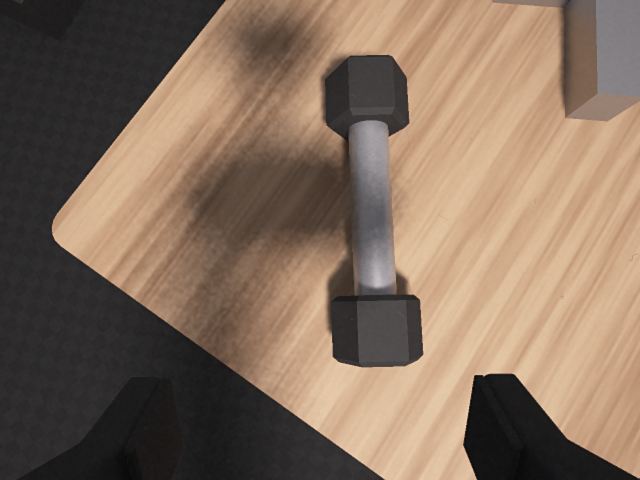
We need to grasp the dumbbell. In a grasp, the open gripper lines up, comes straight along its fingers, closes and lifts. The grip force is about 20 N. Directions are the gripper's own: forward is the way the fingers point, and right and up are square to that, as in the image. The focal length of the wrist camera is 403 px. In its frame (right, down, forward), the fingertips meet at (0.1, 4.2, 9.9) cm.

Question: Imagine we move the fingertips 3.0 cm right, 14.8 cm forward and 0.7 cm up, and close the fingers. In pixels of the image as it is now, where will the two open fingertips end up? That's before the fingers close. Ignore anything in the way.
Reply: (311, 208) and (433, 206)

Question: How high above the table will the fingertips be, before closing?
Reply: 2.5 cm

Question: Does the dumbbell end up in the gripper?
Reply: Yes

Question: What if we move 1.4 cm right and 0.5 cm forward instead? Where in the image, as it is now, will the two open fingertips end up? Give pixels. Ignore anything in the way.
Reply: (237, 397) and (514, 395)
